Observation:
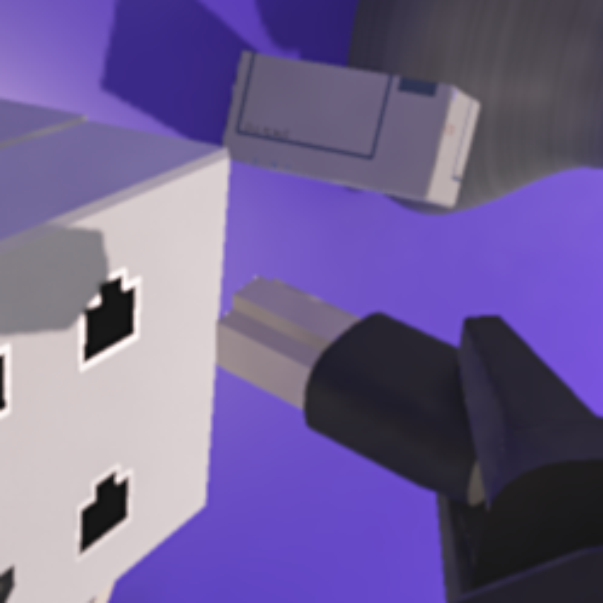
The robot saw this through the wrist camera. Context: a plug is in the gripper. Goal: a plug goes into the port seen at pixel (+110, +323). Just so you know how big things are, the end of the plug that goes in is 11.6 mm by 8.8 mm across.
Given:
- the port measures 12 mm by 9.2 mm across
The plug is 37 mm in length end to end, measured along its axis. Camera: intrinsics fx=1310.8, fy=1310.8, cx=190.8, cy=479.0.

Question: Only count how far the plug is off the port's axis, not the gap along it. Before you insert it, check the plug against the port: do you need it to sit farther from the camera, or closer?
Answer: Closer
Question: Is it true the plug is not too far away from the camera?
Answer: No
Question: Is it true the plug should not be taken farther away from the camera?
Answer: Yes
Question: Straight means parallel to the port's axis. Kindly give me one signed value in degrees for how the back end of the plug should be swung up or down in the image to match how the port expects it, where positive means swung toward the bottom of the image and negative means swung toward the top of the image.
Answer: -10.2°
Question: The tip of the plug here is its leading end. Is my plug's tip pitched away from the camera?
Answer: Yes.
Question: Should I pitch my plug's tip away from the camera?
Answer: No.
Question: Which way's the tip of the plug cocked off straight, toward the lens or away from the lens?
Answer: Away
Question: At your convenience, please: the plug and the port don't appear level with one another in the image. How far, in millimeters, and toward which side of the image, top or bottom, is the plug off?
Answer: Toward the top, 5 mm
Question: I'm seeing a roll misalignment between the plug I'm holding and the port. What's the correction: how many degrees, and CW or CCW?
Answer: 15.1° CW
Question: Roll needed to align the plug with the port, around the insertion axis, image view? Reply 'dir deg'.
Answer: cw 15.1
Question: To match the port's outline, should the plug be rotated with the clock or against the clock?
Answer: with
